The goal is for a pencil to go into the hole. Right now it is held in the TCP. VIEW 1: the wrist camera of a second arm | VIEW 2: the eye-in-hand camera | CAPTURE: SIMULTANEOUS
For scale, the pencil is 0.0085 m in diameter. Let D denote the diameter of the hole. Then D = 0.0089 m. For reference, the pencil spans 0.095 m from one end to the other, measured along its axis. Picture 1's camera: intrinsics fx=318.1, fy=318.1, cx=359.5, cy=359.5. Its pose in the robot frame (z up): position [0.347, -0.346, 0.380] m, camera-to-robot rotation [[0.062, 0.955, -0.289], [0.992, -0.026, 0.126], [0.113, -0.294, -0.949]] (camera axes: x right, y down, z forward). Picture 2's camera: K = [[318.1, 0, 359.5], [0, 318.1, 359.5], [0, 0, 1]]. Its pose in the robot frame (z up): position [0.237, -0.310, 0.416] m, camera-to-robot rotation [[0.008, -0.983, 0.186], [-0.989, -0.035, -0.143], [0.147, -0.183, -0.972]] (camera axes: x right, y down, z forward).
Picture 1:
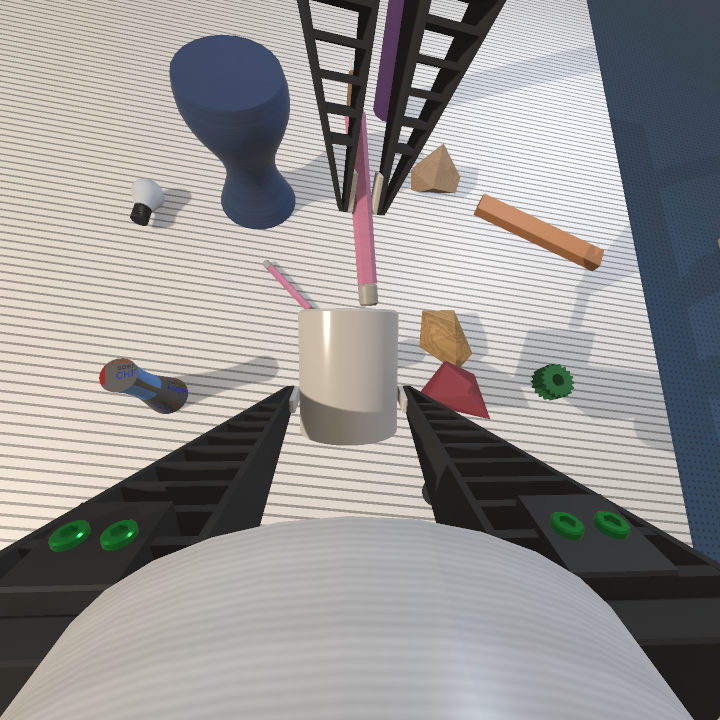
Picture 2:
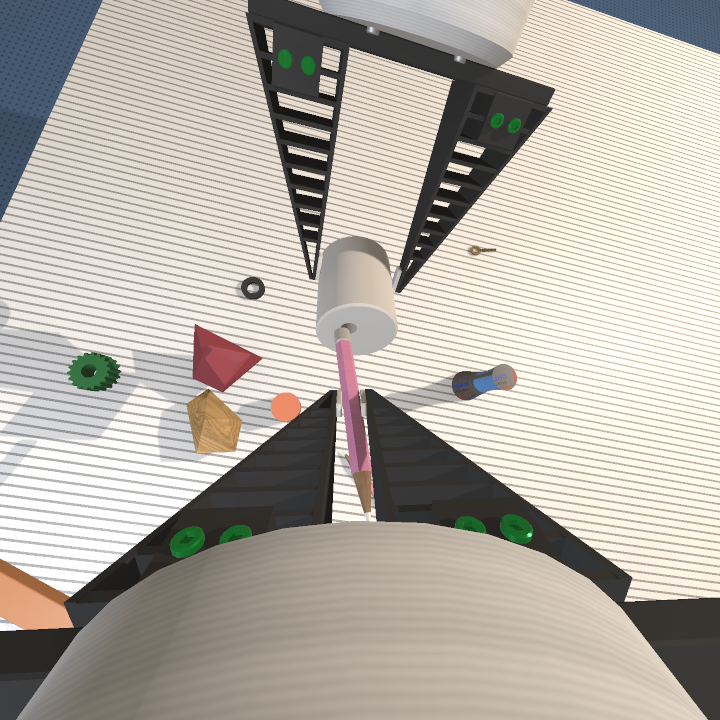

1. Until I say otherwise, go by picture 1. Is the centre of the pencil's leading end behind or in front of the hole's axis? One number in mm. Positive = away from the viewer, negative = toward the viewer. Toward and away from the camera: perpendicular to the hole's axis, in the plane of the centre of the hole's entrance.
1

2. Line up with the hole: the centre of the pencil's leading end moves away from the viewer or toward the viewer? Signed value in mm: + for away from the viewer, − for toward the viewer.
-1

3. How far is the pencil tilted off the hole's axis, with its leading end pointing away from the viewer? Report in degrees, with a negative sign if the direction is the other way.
5.6

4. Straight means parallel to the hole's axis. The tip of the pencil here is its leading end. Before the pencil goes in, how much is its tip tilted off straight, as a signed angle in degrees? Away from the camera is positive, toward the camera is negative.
+5.6°

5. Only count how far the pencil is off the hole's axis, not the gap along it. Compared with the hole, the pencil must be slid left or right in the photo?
Left

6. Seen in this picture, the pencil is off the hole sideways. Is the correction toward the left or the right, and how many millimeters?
Toward the left, 4 mm

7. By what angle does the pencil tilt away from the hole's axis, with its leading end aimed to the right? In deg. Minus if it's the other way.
4.6

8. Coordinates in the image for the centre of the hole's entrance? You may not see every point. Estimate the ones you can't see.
[360, 310]

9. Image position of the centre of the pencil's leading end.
[369, 305]

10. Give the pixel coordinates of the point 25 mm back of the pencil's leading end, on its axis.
[364, 246]

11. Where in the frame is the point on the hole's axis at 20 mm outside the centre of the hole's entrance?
[360, 264]

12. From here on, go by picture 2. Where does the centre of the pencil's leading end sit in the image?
[341, 331]

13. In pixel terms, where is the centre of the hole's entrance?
[348, 328]

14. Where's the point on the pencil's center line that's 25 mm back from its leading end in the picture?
[346, 369]

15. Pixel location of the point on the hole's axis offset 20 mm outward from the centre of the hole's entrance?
[349, 359]

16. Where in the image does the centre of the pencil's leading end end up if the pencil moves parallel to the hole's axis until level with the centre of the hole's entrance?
[341, 328]

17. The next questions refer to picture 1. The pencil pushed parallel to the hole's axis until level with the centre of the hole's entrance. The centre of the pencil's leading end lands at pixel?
[369, 310]
